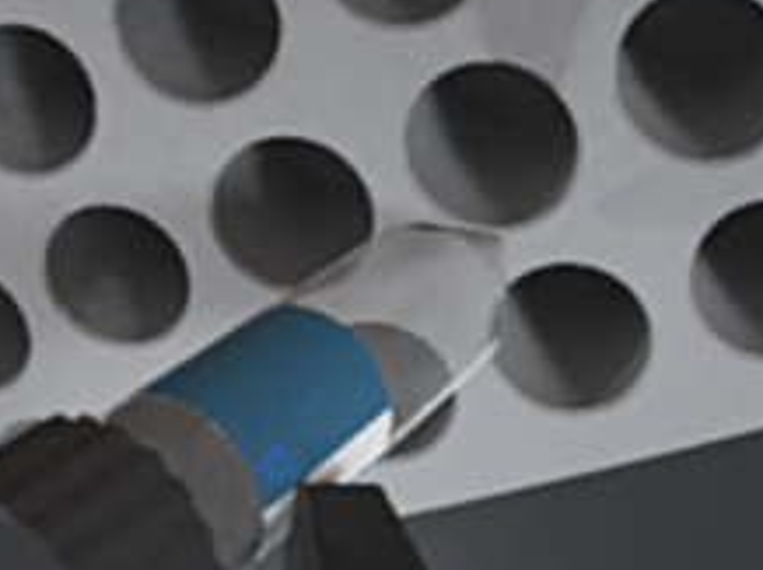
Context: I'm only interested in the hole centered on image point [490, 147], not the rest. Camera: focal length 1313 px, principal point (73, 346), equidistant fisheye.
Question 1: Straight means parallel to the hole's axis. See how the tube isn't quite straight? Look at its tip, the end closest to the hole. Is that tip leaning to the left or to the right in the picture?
Right
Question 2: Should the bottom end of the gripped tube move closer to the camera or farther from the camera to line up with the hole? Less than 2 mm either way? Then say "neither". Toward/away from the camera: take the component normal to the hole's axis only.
Closer
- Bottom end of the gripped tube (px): (492, 251)
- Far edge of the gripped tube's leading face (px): (488, 267)
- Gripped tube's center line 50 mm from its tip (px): (221, 458)
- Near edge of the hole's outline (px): (510, 65)
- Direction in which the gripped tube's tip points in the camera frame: [0.67, -0.39, 0.63]
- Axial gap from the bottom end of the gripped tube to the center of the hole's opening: 7.1 mm
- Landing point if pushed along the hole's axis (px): (499, 224)
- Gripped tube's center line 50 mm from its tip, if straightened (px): (419, 527)
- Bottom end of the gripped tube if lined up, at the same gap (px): (484, 171)
